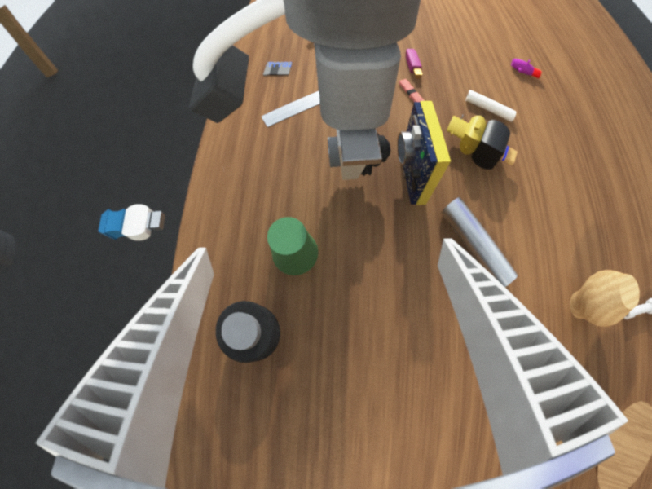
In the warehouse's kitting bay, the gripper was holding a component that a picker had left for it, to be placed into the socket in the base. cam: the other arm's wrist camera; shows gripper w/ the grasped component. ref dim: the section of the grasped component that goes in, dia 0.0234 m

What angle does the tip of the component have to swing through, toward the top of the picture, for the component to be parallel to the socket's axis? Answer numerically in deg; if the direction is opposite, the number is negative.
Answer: 0.0
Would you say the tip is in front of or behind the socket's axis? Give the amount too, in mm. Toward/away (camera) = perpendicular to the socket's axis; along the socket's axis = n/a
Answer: Unclear from this view: somewhere between 2.0 mm in front and 14.0 mm behind. I'd look again from closer, or from another side.
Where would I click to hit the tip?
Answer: (389, 148)
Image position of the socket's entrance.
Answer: (401, 148)
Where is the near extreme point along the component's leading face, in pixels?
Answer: (390, 148)
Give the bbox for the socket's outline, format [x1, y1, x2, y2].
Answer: [397, 134, 404, 163]
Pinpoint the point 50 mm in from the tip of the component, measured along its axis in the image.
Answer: (331, 152)
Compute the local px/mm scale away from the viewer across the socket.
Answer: 0.3
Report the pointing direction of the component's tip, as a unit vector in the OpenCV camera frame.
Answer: [1.00, -0.09, -0.02]
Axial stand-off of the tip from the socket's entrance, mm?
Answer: 10.5 mm
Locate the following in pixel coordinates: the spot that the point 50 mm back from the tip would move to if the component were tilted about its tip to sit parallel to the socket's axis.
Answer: (331, 152)
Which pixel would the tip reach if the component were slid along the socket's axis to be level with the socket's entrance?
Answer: (400, 147)
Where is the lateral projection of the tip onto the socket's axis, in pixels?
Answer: (389, 149)
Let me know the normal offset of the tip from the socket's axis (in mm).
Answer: 1.1 mm
